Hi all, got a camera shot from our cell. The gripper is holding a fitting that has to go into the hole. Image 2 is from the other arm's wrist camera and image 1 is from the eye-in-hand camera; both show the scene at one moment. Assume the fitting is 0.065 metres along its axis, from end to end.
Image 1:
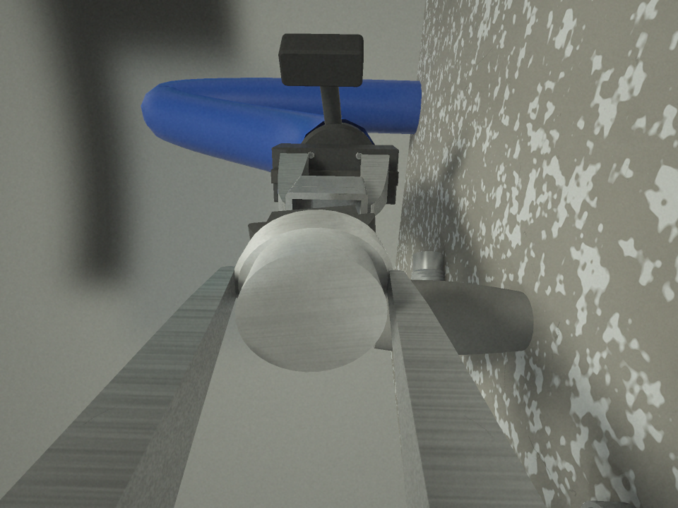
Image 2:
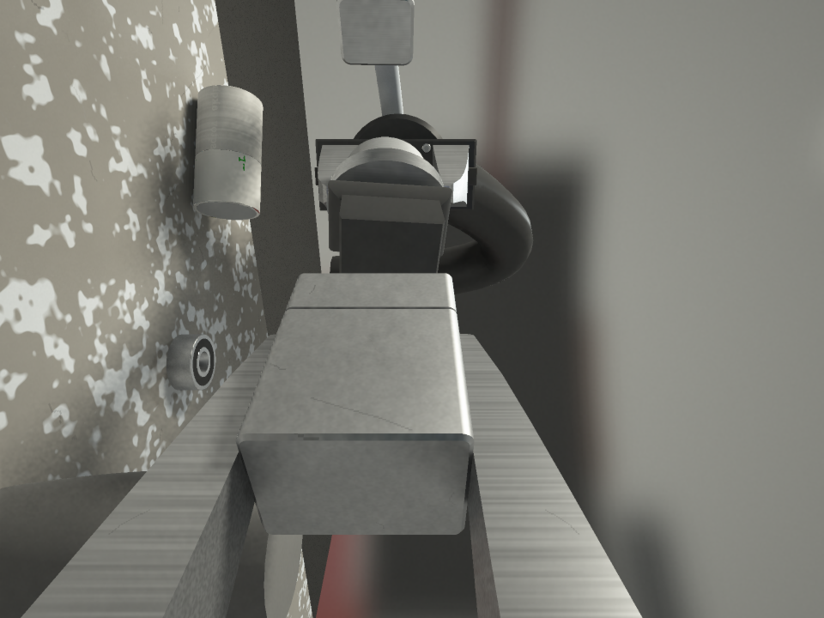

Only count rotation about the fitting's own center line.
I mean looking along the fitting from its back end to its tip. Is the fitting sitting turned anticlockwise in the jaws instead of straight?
yes
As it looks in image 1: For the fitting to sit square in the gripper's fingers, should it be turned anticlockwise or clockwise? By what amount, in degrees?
clockwise, 5.1°
